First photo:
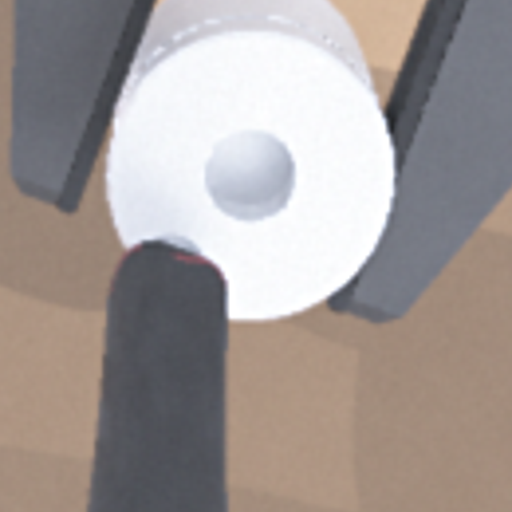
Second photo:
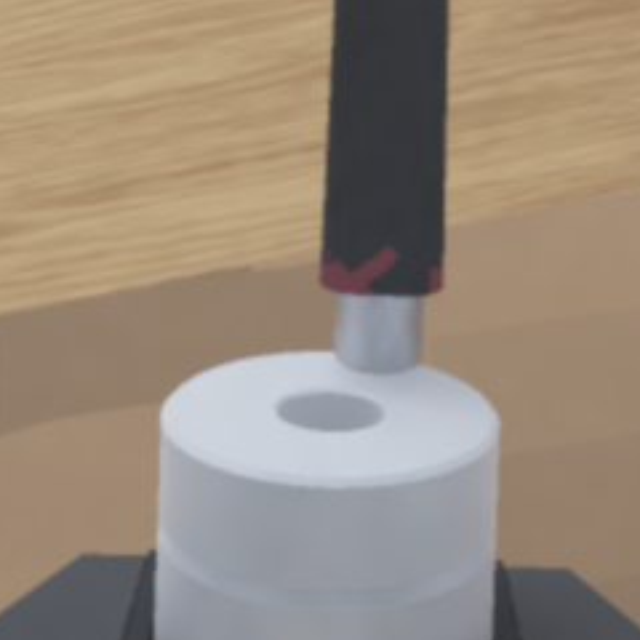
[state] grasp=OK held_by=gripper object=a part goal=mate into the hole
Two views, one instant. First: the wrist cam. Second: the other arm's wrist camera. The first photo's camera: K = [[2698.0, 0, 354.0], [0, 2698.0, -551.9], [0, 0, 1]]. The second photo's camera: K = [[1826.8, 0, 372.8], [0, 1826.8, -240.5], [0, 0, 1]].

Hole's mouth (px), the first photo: [250, 176]
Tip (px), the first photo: [169, 274]
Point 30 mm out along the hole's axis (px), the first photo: [258, 291]
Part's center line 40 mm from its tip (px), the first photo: [159, 464]
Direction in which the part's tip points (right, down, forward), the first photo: [-0.05, 0.04, 1.00]
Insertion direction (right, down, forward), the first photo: [-0.05, 0.04, 1.00]
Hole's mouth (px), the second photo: [331, 409]
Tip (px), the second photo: [378, 359]
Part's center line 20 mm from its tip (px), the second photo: [389, 50]
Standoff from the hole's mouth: 0.1 mm
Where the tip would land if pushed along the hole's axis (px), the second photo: [378, 361]
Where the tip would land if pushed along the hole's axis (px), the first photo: [169, 274]
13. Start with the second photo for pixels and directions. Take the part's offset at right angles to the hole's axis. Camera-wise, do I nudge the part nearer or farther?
nearer
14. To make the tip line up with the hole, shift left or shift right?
Left
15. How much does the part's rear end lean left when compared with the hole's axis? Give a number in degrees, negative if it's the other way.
0
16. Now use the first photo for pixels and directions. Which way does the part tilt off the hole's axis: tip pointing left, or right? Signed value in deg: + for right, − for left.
0
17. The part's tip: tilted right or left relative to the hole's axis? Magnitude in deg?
0°
